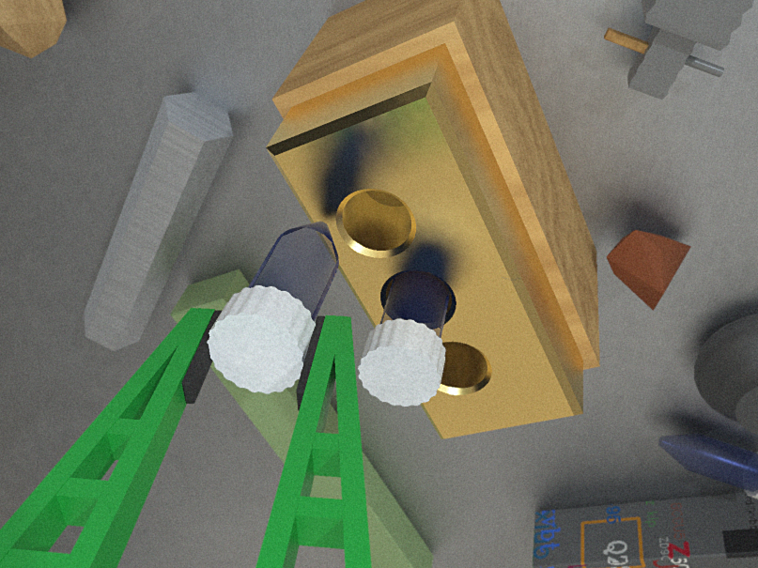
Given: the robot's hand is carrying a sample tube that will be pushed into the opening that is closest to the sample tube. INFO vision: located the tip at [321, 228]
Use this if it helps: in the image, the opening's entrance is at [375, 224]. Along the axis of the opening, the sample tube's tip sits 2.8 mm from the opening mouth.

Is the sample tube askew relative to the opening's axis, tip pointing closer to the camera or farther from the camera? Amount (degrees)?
4° farther

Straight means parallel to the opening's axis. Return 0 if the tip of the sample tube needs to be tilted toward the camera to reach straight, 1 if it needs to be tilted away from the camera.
0

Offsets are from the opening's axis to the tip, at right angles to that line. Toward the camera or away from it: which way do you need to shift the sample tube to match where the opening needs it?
Toward

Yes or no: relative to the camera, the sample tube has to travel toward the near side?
Yes
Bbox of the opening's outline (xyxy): [341, 193, 410, 253]
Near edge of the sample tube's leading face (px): [323, 221]
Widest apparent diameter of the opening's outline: 71 px
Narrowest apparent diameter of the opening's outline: 58 px
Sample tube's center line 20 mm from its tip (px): [293, 281]
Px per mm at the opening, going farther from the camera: 4.2
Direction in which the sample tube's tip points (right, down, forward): [0.20, -0.56, 0.80]
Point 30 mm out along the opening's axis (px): [341, 320]
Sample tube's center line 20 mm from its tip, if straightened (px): [293, 289]
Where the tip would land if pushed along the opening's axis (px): [324, 220]
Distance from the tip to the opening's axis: 10.5 mm
